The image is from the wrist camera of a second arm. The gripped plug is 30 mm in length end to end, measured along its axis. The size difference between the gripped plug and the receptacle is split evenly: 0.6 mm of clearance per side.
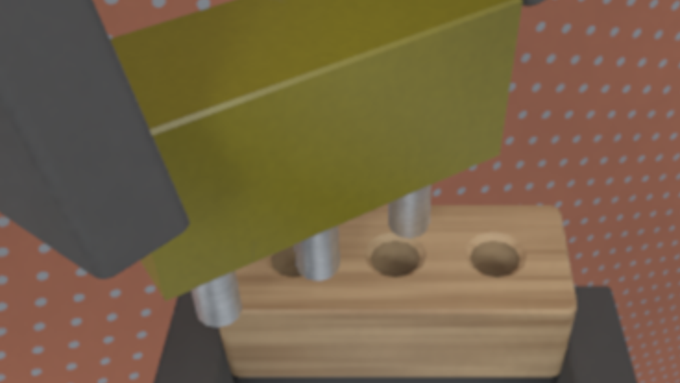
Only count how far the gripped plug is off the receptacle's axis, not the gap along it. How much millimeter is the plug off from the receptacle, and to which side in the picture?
8.9 mm to the left

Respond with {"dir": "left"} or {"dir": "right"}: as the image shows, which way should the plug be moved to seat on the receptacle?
{"dir": "right"}

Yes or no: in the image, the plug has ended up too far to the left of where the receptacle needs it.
Yes

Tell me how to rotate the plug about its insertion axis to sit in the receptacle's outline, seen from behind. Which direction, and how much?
Clockwise, 33 degrees

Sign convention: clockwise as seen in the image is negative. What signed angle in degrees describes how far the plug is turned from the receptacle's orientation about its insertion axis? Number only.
33

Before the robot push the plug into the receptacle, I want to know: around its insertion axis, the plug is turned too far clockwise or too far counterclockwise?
Too far counterclockwise

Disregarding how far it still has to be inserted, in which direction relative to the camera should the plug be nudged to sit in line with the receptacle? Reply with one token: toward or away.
away

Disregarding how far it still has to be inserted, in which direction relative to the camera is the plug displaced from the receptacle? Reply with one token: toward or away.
toward

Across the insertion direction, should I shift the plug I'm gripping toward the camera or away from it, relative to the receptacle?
I should shift it away from the camera.
